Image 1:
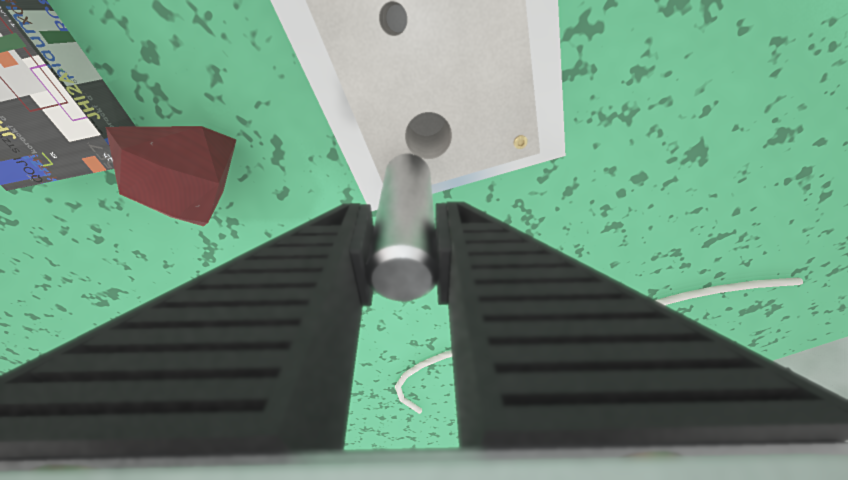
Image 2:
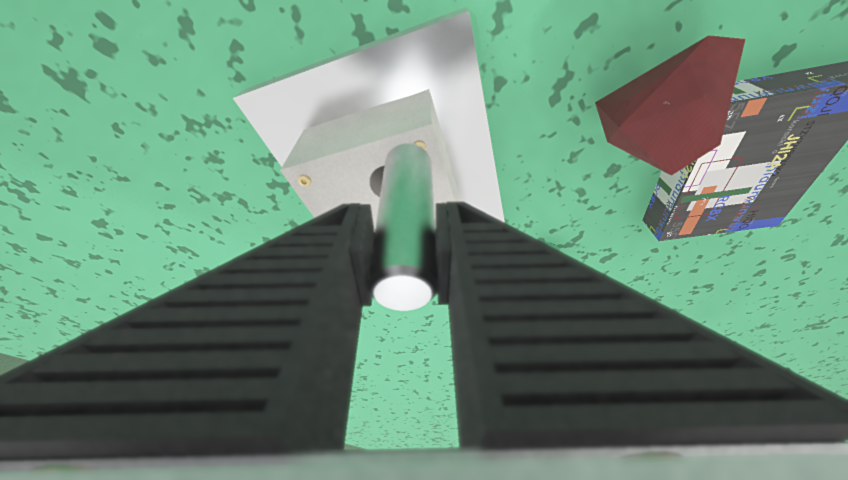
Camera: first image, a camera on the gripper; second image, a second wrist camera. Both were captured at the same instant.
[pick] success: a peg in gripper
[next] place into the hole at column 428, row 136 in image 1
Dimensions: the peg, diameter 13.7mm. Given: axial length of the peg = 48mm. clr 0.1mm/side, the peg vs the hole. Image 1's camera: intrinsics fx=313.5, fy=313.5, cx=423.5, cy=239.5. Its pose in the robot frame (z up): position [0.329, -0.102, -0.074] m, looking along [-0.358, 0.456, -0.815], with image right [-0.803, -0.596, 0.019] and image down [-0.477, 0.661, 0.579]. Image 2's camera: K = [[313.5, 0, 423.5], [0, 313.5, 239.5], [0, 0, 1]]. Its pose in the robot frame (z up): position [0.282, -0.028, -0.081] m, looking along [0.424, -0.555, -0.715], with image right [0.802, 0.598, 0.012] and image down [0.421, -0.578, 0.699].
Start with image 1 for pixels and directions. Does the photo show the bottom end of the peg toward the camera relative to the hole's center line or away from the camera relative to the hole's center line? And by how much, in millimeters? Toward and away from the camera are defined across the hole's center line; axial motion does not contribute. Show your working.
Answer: Image 1: tip at (408, 173), hole at (428, 136)
Image 2: tip at (408, 162), hole at (390, 183)
Let g be the gap along the axis, d the offset away from image 1's camera, and s the offset to the right in image 1
s ≈ -6.3 mm
In image 1 it looks 10.0 mm out along the axis: 0.3 g + 0.95 d + 0.1 s = 10.0
In image 2 it looks -6.9 mm out along the axis: 0.57 g - 0.81 d + 0.13 s = -6.9
Solving: g = 3.6 mm, d = 10.0 mm
=> away, 10.0 mm

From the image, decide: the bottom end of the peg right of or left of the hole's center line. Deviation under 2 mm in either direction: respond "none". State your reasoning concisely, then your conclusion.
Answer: Tip at (408, 173), hole at (428, 136)
Gap along the axis ≈ 3.7 mm
Pushed straight in, it lands at (408, 168)
Its miss has a component of 20.5 px left
Scale that way ≈ 3.28 px/mm
Offset = 20.5 / 3.28 = 6.2 mm
=> left

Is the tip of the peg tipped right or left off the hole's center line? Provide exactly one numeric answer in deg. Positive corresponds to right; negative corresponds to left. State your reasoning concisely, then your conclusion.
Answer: Tip at (408, 173)
30 mm back along its center line: (404, 227)
If it were straight, that would be at (405, 227)
The difference has a component of 0.1 px left
At about 4.42 px/mm, that's 0.1 / 4.42 = 0.0 mm
Its back end leans asin(0.0 / 30) = 0° that way
=> 0
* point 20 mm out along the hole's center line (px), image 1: (431, 162)
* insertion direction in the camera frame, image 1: [-0.02, -0.58, 0.81]
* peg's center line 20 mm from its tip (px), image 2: (406, 203)
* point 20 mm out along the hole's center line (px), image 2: (386, 224)
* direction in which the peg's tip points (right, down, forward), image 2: [-0.01, -0.70, 0.71]
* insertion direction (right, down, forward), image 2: [-0.01, -0.70, 0.72]
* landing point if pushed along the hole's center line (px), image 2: (408, 155)

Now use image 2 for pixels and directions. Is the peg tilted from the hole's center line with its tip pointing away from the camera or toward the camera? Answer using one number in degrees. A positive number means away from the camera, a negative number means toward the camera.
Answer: 0
